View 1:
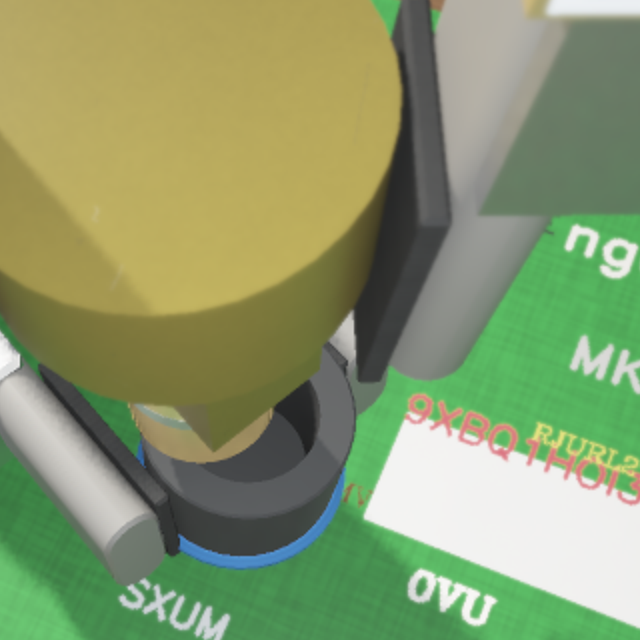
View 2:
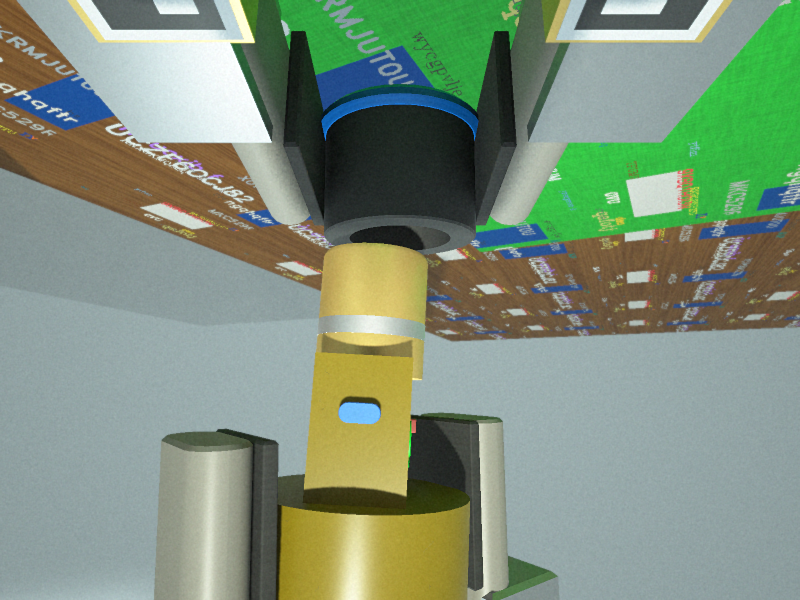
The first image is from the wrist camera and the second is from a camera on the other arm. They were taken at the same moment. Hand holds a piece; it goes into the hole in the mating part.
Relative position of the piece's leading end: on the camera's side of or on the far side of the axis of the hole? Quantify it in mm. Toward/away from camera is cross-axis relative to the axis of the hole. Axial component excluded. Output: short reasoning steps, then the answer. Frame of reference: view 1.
View 1: tip at [202, 396], hole at [247, 413]
View 2: tip at [376, 257], hole at [400, 239]
Let g be the gap along the axis, d the offset away from view 1's camera, and s the offset to the right in view 1
s ≈ -6.3 mm
In view 1 it looks 1.6 mm out along the axis: 0.38 g + 0.92 d + 0.05 s = 1.6
In view 2 it looks 3.4 mm out along the axis: 0.97 g - 0.18 d + 0.17 s = 3.4
Solving: g = 4.6 mm, d = 0.2 mm
Answer: far side, 0.2 mm

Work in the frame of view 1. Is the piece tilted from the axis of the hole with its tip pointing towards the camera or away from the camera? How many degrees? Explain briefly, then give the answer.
If it were straight, the piece would be seen about 23° from end-on
It's seen about 23° from end-on
Its back end leans 23 - 23 = 0°
Answer: 0°

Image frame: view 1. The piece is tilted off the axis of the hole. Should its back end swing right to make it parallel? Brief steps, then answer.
Tip at [202, 396]
50 mm back along its center line: [170, 177]
If it were straight, that would be at [208, 175]
The difference has a component of 37.9 px left
At about 11.09 px/mm, that's 37.9 / 11.09 = 3.4 mm
Its back end leans asin(3.4 / 50) = 4° that way, so its tip points right
Answer: yes

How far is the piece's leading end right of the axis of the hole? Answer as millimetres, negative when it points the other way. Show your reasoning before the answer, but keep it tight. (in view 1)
Tip at [202, 396], hole at [247, 413]
Gap along the axis ≈ 4.6 mm
Pushed straight in, it lands at [202, 409]
Its miss has a component of 45.2 px left
Scale that way ≈ 7.15 px/mm
Offset = 45.2 / 7.15 = 6.3 mm
Answer: -6.3
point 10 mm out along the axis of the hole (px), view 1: [251, 384]
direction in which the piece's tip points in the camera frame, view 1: [0.08, 0.28, 0.96]
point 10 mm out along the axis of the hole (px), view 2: [400, 288]
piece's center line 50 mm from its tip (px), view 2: [358, 532]
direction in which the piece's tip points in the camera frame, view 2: [0.06, -0.98, 0.18]
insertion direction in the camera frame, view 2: [0.00, -0.99, 0.14]
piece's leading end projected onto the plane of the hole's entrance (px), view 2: [376, 233]

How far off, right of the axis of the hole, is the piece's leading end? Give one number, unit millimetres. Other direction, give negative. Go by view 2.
-4.6
